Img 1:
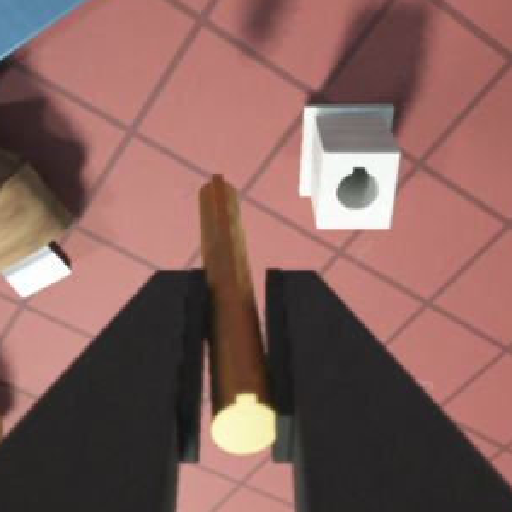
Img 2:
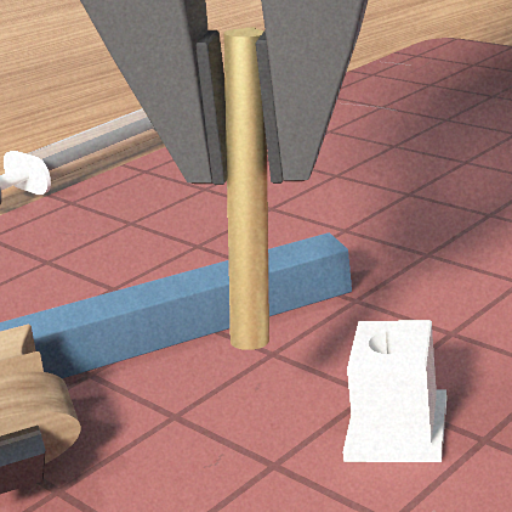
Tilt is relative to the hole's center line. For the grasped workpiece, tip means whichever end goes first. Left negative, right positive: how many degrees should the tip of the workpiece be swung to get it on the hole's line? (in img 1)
5.0°
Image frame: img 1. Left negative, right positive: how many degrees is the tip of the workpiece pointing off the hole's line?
-5.0°
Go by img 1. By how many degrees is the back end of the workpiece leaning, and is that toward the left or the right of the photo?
5.0°, toward the right.
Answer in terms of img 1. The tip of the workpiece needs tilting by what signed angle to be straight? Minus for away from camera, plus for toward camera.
+3.3°
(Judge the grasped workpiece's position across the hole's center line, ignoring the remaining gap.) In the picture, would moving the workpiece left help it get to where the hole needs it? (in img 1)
No
